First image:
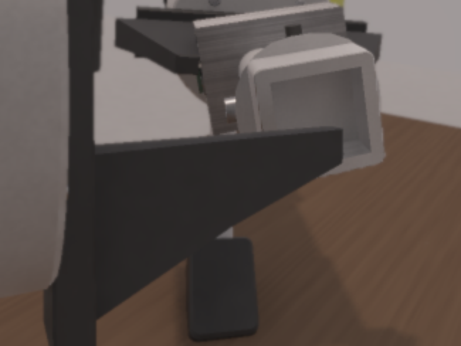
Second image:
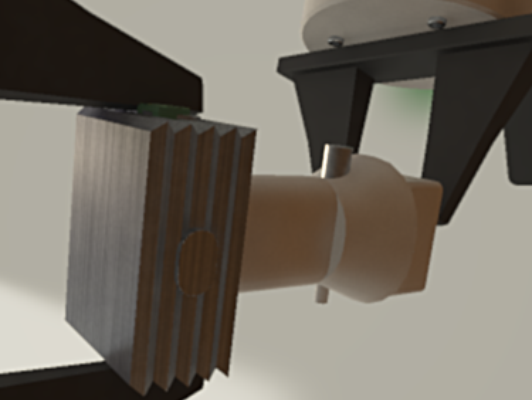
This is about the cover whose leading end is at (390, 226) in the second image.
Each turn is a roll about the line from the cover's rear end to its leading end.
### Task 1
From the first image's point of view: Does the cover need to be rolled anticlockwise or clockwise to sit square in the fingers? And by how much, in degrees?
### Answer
12° clockwise
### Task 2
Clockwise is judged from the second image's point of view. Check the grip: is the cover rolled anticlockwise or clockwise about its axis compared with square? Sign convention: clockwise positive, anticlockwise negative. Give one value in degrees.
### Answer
12
